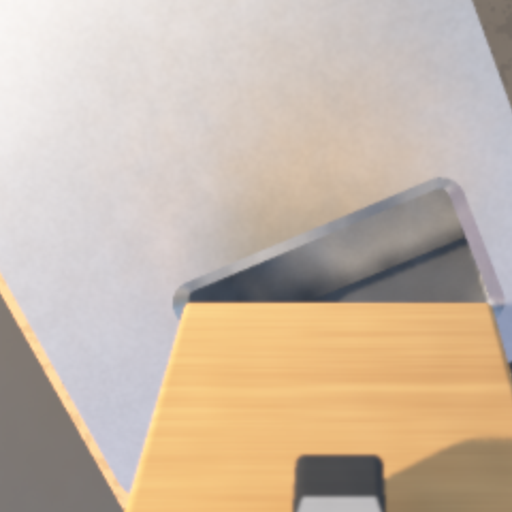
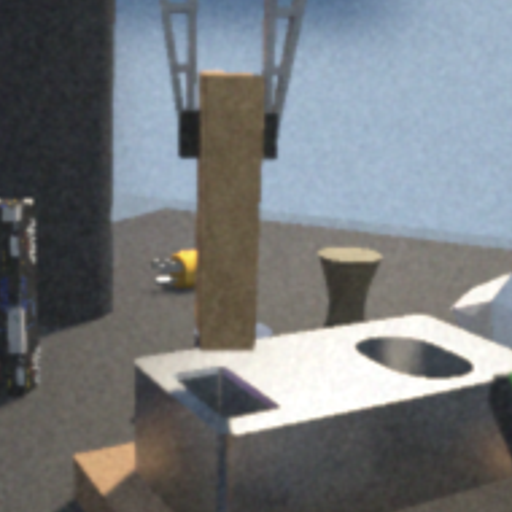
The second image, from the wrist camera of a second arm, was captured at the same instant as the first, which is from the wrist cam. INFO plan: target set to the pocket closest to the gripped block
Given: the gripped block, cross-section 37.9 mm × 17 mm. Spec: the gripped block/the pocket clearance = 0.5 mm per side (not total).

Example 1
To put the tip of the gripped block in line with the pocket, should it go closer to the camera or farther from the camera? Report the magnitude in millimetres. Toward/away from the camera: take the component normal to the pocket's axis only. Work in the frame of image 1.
Closer, 1.1 mm

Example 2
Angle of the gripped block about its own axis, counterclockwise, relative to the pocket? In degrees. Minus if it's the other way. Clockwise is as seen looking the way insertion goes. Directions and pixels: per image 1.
-23

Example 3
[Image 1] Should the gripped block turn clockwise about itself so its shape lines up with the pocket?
No
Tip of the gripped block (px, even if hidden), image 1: (338, 366)
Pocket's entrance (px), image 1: (338, 303)
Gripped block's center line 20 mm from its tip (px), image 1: (338, 432)
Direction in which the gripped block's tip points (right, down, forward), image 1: [0.00, -0.47, 0.88]
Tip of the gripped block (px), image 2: (223, 332)
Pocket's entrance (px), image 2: (224, 390)
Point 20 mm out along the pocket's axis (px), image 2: (226, 333)
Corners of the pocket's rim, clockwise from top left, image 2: (176, 375), (221, 367), (277, 407), (228, 417)
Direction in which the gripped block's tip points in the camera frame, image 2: [-0.03, 0.96, 0.28]
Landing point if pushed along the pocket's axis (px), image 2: (221, 390)
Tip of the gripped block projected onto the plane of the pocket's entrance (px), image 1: (338, 310)
